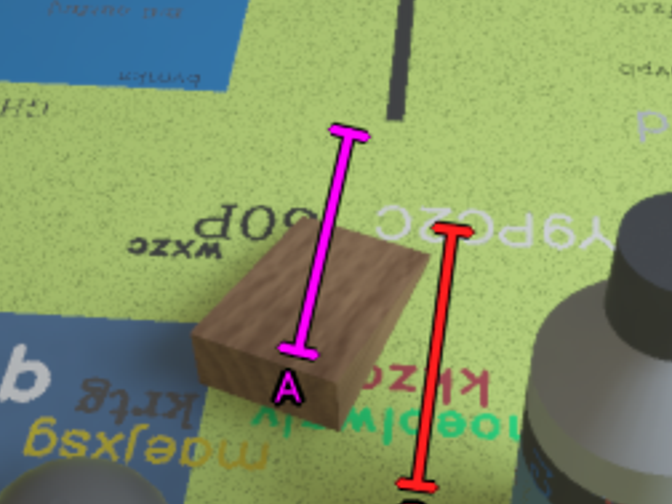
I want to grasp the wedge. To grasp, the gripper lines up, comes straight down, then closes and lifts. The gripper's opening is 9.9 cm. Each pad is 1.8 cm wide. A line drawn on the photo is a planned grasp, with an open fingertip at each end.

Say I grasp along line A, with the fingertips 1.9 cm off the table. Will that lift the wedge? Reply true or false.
false
